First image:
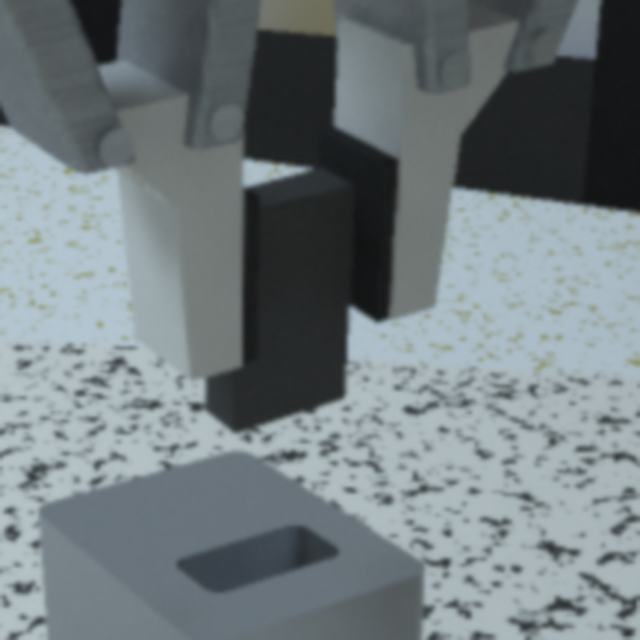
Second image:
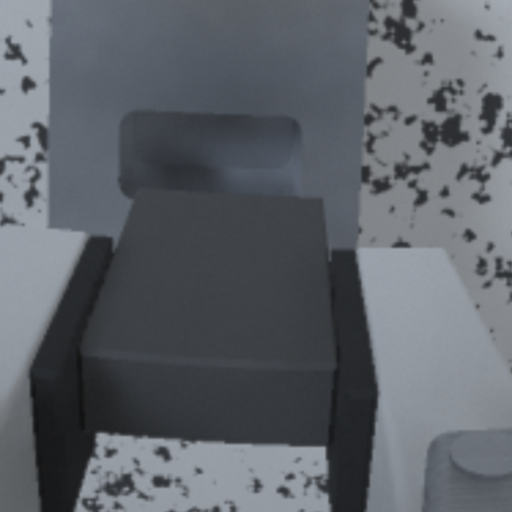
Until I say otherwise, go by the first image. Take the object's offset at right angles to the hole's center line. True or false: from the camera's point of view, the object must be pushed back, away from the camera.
False

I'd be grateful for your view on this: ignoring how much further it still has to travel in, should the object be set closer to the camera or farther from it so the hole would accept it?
closer

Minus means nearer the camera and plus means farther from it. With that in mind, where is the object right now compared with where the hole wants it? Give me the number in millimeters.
+0.8 mm

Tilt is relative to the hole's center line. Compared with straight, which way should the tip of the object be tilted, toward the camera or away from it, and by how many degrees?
Toward the camera, 6°

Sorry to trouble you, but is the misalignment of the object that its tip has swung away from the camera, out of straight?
Yes

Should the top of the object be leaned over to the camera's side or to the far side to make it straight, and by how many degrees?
To the far side, 6 degrees.

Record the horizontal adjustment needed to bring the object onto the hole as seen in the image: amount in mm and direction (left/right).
2.6 mm left

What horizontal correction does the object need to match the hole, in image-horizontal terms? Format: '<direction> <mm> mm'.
left 2.6 mm

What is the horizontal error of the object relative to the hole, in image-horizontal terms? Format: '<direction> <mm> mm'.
right 2.6 mm
